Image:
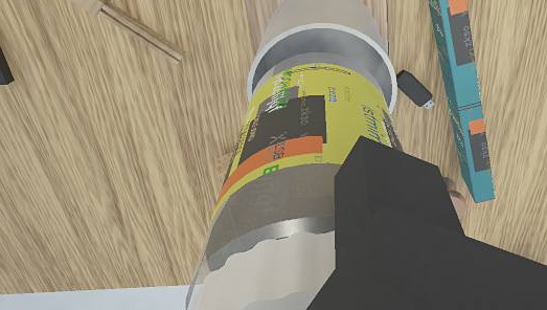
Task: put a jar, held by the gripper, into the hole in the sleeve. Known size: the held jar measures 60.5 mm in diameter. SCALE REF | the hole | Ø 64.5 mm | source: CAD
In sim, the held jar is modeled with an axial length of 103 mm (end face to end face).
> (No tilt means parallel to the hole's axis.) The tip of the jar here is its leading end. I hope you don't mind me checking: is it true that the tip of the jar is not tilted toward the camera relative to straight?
Yes
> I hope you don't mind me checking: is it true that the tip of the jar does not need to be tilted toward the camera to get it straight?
No
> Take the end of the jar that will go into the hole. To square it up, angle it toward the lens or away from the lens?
Toward the lens
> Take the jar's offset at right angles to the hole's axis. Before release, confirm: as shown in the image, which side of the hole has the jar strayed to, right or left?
Left
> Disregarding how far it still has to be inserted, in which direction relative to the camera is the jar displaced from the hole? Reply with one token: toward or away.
away
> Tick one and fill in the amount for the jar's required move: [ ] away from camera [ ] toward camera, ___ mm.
Toward camera, 5.5 mm
